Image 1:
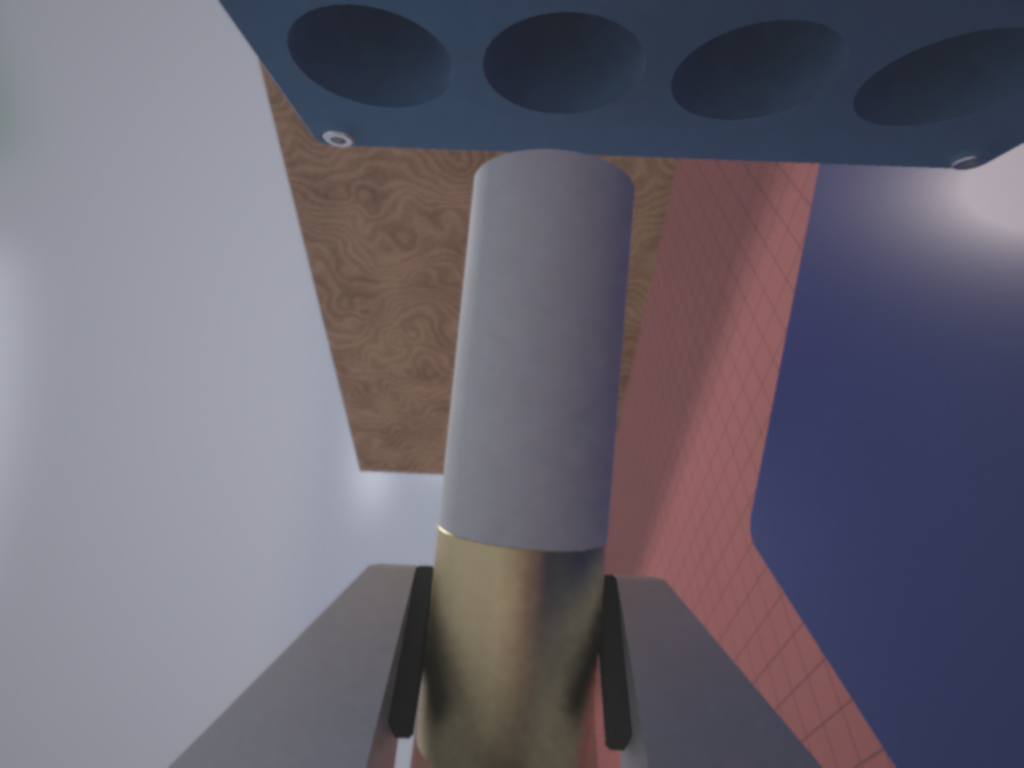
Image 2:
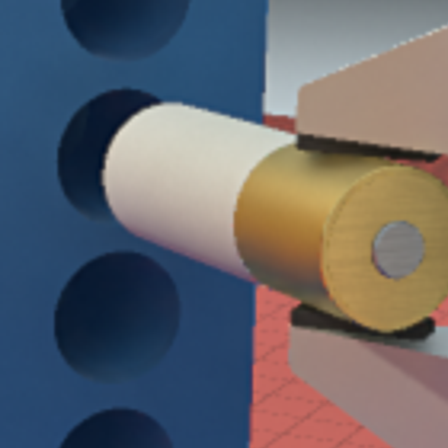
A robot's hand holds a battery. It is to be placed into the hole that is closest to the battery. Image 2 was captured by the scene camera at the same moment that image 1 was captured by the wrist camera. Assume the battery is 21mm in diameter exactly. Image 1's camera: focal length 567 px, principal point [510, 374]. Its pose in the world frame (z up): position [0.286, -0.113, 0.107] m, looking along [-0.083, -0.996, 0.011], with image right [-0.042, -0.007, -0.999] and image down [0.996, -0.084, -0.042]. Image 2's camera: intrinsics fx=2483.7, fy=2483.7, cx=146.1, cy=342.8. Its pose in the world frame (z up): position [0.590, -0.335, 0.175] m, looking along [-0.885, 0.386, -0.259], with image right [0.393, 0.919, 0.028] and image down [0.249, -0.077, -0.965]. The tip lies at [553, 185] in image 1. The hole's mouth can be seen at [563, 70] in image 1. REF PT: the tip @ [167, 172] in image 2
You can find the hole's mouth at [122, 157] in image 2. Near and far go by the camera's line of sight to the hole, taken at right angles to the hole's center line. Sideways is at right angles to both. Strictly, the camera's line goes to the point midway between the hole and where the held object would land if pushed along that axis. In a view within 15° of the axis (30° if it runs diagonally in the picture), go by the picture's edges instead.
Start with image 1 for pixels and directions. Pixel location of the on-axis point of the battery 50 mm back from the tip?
[518, 572]
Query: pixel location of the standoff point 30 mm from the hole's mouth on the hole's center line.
[555, 287]
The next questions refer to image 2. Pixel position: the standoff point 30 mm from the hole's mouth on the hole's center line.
[201, 195]
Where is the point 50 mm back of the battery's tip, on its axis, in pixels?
[321, 224]
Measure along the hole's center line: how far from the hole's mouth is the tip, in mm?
16.5 mm
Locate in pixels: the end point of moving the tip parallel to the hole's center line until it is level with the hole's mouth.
[125, 153]
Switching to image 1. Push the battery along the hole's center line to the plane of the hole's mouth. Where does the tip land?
[558, 67]
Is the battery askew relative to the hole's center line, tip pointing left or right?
Right
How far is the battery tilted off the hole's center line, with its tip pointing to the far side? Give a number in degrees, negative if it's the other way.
1
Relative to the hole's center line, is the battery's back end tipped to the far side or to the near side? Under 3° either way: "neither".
neither
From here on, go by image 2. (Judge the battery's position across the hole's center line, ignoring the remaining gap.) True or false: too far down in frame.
False
